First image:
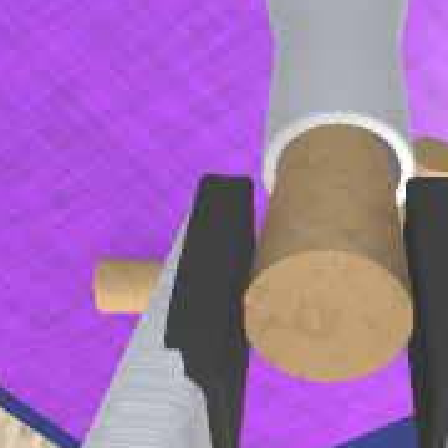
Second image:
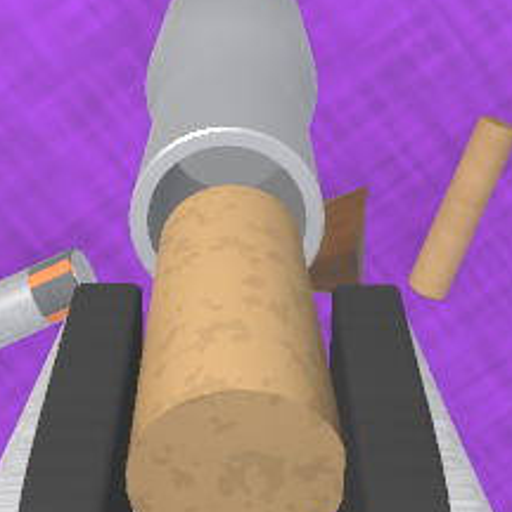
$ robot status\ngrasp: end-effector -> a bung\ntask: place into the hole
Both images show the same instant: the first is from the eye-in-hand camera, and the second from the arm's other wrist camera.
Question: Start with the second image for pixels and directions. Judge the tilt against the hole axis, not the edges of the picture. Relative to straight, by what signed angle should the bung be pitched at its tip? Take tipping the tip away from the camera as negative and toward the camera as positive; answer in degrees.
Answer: -10°
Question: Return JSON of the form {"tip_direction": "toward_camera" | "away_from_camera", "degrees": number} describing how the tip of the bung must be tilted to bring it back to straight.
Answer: {"tip_direction": "away_from_camera", "degrees": 10}
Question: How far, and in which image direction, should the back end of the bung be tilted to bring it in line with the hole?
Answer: 2° to the left
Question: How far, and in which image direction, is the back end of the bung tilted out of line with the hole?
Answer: 2° to the right
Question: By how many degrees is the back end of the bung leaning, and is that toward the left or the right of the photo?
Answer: 2°, toward the right.
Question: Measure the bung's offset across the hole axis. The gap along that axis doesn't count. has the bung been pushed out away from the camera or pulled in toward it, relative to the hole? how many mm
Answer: pushed out away from the camera, 2.1 mm
